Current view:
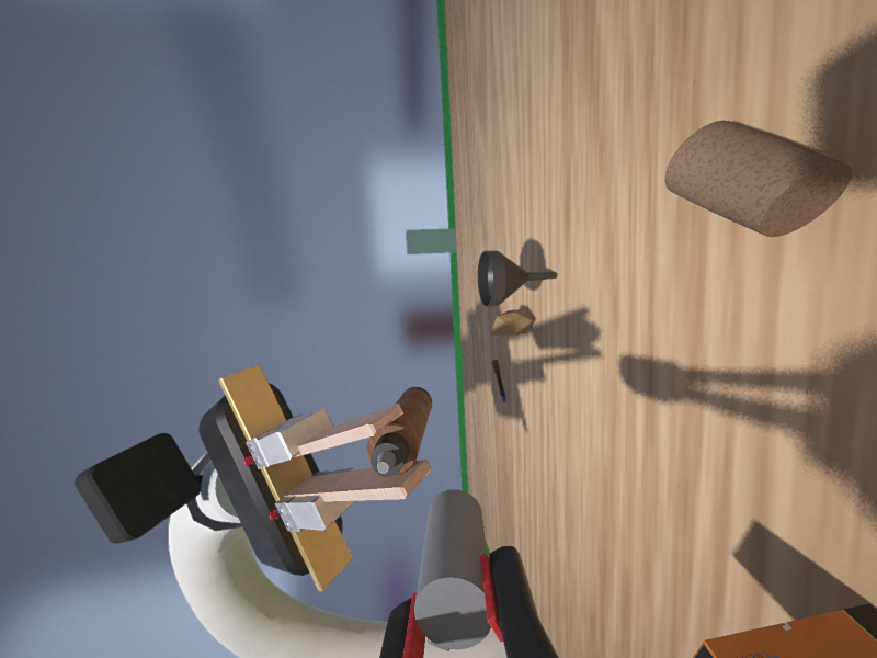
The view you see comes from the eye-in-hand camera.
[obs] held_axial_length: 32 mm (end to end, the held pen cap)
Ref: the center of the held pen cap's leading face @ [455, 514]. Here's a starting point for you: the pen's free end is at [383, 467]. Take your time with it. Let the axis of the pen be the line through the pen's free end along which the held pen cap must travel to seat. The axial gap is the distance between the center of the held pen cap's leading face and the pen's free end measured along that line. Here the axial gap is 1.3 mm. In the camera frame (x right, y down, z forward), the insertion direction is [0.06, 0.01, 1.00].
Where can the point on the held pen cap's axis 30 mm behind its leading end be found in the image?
[453, 605]

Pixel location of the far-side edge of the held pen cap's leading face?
[449, 538]

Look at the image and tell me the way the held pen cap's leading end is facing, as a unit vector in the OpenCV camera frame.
[0.09, -0.09, 0.99]

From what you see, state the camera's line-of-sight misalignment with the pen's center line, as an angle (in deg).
27°

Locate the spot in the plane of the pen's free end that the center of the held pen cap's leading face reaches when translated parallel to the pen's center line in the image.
[455, 512]

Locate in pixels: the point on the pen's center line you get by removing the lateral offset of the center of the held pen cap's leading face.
[382, 469]

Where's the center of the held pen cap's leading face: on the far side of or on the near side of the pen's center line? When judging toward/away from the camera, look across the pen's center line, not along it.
far side

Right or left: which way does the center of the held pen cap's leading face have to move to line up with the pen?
left

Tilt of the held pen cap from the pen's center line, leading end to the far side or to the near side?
near side

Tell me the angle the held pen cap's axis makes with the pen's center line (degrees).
6°
